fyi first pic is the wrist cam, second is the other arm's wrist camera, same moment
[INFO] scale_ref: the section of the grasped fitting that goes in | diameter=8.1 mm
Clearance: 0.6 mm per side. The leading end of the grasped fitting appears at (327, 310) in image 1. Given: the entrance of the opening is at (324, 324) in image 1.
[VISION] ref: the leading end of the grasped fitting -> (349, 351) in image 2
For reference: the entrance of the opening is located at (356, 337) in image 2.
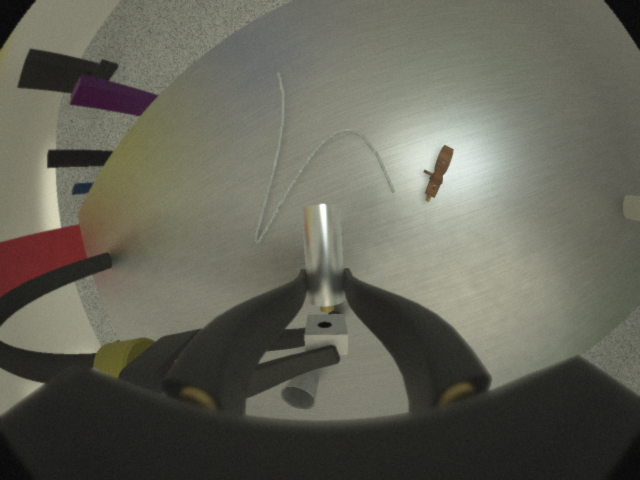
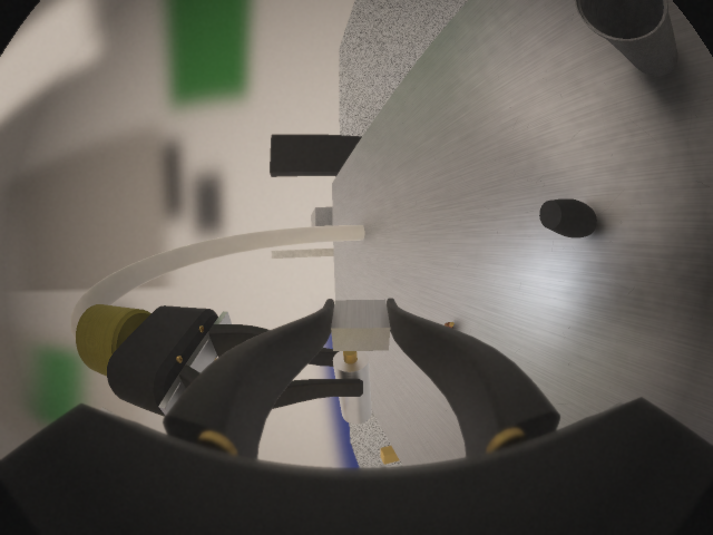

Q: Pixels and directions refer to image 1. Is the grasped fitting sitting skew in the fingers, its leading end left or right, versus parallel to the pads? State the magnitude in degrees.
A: right, 2°
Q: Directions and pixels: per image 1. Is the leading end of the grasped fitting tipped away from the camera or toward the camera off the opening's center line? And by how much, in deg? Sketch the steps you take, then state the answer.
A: If it were straight, the grasped fitting would be seen about 66° from end-on
It's seen about 69° from end-on
Its back end leans 69 - 66 = 3° away from the camera, so its leading end points toward the camera
Final answer: toward, 3°
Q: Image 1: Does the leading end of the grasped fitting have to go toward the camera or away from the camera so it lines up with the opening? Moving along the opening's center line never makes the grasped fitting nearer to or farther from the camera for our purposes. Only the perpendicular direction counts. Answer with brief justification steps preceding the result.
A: Image 1: leading end at (327, 310), opening at (324, 324)
Image 2: leading end at (349, 351), opening at (356, 337)
Let g be the gap along the axis, d the offset away from image 1's camera, and s the offset to the right in image 1
s ≈ 1.6 mm
In image 1 it looks 9.0 mm out along the axis: 0.89 g + 0.46 d = 9.0
In image 2 it looks -3.8 mm across the axis (right is positive): 1.0 d + 0.02 s = -3.8
Solving: g = 12.1 mm, d = -3.8 mm
Final answer: away
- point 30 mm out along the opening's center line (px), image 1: (323, 280)
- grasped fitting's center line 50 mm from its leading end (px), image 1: (322, 226)
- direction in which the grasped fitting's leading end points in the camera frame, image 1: [0.06, 1.00, 0.06]
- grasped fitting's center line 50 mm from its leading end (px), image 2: (355, 403)
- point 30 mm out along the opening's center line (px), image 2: (356, 373)
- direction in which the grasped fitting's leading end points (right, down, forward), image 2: [-0.07, -0.92, -0.37]
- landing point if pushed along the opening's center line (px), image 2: (349, 335)
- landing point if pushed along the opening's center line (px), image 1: (327, 327)
